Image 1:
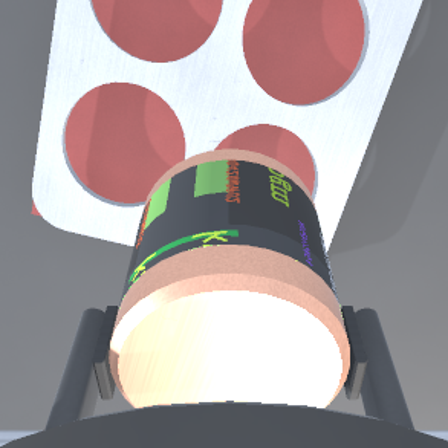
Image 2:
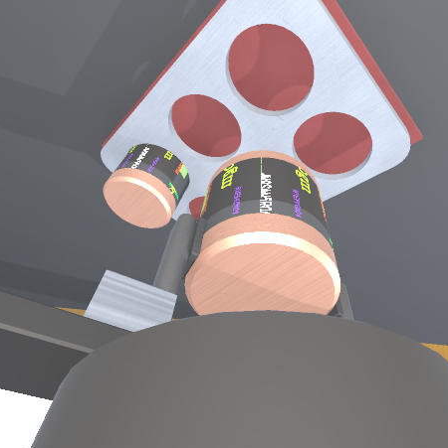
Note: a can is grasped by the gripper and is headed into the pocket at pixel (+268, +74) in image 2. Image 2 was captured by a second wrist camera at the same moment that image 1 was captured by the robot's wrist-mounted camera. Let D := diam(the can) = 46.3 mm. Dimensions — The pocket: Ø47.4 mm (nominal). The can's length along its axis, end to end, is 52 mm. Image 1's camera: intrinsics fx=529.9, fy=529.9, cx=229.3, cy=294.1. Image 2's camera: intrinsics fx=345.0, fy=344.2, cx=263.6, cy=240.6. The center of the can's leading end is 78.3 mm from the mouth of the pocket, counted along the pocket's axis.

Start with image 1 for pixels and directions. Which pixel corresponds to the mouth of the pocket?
(261, 184)
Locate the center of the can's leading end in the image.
(229, 227)
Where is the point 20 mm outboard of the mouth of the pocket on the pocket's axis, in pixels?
(268, 196)
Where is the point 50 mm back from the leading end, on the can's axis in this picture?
(229, 367)
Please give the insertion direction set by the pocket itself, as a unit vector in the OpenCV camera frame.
[-0.08, -0.42, 0.90]
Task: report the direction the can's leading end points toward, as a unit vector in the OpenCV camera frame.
[0.00, -0.64, 0.77]
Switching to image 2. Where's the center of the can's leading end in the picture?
(263, 200)
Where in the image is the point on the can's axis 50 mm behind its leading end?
(262, 291)
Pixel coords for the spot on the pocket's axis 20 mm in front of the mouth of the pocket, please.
(261, 92)
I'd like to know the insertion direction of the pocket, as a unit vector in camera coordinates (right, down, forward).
[0.20, -0.75, 0.63]
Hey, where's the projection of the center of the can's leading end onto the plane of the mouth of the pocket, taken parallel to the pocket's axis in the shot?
(291, 105)
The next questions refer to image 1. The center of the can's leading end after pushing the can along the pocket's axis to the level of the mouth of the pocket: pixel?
(213, 167)
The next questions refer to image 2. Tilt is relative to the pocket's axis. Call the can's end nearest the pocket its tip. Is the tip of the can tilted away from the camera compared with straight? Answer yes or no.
yes
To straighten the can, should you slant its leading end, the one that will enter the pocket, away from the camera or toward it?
toward
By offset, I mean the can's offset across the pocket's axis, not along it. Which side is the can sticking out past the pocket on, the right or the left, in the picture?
right
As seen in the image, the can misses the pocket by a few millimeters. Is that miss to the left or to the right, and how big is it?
To the right, 17.2 mm
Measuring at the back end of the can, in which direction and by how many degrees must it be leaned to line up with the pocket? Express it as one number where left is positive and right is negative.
+8°
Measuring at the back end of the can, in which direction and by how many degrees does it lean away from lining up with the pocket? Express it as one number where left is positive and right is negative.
-8°
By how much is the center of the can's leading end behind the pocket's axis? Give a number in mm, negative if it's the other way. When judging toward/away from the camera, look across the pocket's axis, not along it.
11.5
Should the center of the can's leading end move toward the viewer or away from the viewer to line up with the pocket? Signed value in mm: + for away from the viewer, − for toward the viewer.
-11.5
